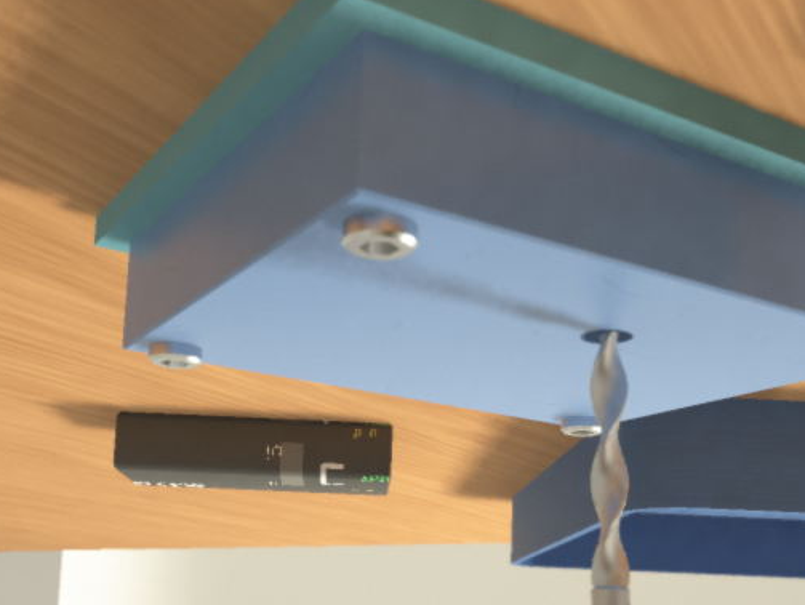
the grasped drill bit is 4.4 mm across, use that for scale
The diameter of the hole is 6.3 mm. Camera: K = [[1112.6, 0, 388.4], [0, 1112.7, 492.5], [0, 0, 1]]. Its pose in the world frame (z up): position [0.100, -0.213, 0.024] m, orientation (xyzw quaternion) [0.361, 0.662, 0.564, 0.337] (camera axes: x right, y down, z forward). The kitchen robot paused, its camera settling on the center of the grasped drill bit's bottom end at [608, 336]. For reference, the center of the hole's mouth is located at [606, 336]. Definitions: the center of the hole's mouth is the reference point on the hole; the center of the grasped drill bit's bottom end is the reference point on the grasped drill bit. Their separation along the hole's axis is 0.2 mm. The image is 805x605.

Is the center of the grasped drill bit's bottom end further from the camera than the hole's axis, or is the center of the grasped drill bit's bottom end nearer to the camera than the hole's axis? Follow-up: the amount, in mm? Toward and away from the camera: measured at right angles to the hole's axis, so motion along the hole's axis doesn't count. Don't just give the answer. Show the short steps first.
Leading end at [608, 336], hole at [606, 336]
Gap along the axis ≈ 0.2 mm
Pushed straight in, it lands at [608, 334]
Its miss has a component of 2.7 px nearer to the camera
Scale that way ≈ 2.34 px/mm
Offset = 2.7 / 2.34 = 1.2 mm
Answer: 1.2 mm nearer
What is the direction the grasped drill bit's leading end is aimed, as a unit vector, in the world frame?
[-0.01, -0.04, -1.00]
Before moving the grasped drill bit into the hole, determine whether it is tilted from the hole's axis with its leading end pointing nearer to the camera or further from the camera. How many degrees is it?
2° nearer
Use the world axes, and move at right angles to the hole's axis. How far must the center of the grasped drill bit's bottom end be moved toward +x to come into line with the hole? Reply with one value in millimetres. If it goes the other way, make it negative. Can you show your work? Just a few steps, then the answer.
Move to the right ≈ -0.2 mm, along [-0.66, 0.75, 0.00]
Move further from the camera ≈ 1.1 mm, along [0.75, 0.66, 0.00]
x: -0.2 × -0.66 + 1.1 × 0.75 = 1.0 mm
Answer: 1.0
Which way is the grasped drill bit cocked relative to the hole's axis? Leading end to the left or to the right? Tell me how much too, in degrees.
1° left
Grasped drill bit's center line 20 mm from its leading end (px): [609, 504]
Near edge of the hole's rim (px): [606, 329]
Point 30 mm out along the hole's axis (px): [603, 588]
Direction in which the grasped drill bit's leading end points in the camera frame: [0.01, -0.99, 0.11]
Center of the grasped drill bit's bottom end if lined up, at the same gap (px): [606, 338]
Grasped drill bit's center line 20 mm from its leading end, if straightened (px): [606, 503]
